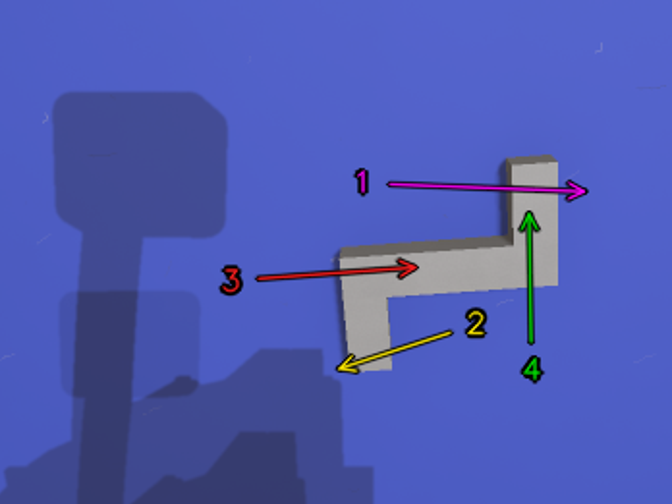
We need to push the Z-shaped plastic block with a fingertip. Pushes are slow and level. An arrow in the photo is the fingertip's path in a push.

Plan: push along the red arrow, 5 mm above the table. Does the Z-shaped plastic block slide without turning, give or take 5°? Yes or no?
Yes
